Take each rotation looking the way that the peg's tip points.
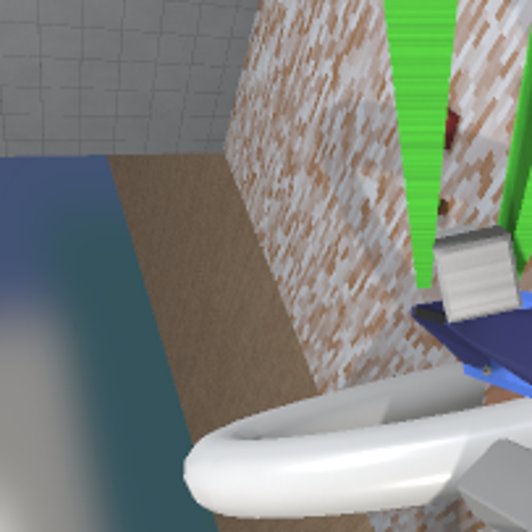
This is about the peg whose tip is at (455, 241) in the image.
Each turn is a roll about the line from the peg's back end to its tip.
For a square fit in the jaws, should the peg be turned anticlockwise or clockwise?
clockwise
